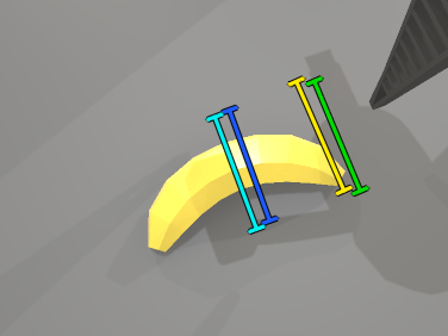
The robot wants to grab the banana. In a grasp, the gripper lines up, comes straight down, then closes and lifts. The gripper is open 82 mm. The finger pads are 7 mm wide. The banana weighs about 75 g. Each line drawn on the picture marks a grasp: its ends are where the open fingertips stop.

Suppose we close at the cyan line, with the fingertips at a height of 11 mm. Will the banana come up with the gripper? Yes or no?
Yes
